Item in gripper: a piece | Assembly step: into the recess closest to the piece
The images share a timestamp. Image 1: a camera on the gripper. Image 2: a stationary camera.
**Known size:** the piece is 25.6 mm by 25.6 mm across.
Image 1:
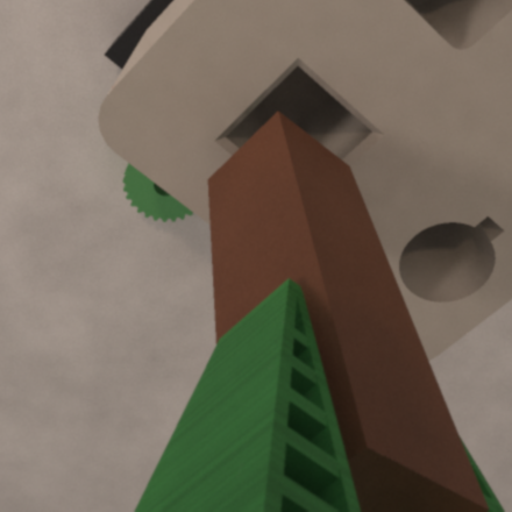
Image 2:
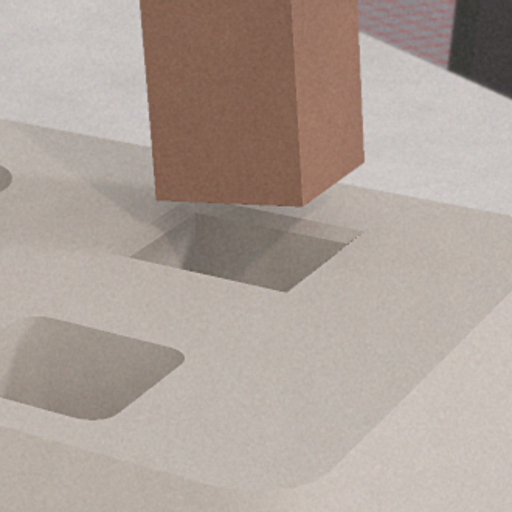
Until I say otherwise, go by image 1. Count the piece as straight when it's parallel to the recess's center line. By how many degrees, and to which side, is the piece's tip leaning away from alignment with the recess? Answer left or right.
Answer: 6 degrees, left
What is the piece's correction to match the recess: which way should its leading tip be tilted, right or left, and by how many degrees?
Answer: Right, 6 degrees
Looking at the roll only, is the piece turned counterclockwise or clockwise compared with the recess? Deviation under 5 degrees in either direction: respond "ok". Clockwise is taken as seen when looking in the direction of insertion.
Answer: ok
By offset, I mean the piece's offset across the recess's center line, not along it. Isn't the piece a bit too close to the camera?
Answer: No
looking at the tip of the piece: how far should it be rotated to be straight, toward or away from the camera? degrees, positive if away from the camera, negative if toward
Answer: +7°
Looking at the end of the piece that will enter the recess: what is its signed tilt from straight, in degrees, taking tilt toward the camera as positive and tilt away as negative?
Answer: 7°
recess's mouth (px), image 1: [299, 137]
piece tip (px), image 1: [279, 172]
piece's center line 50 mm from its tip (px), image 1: [317, 337]
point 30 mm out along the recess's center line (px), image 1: [307, 200]
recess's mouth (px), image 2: [236, 241]
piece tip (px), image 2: [261, 181]
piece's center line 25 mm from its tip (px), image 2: [251, 31]
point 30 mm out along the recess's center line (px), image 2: [250, 63]
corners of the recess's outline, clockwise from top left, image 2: [122, 250], [197, 201], [348, 232], [280, 286]
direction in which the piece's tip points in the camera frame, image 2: [0.14, 0.92, 0.36]
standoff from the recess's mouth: 8 mm
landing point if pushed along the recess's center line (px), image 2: [257, 227]
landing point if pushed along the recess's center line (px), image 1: [278, 157]
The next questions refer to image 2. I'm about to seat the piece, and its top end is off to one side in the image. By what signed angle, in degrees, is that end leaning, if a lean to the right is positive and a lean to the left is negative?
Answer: -8°
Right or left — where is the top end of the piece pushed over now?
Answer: It is pushed over to the left.
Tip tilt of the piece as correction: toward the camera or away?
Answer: As correction, the tip should be tilted 4° away from the camera.
